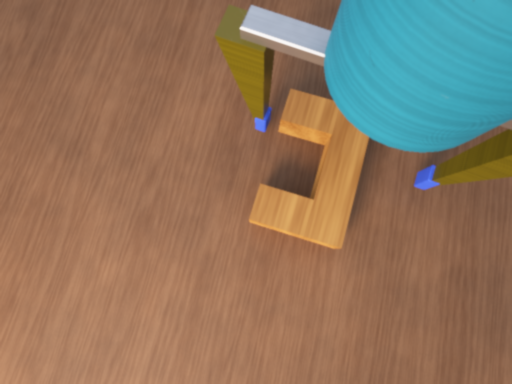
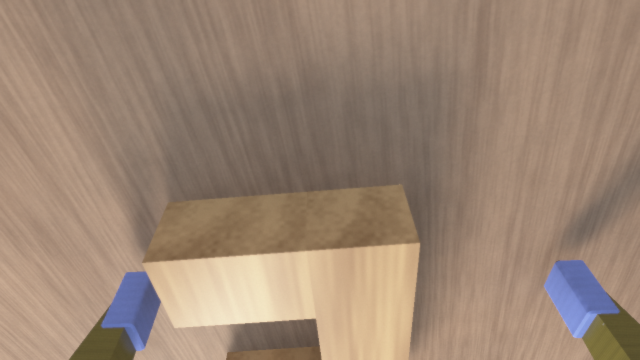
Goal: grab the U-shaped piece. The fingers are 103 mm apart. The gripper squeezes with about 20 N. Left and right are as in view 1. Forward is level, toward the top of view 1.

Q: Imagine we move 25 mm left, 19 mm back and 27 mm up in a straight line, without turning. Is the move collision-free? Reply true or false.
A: true
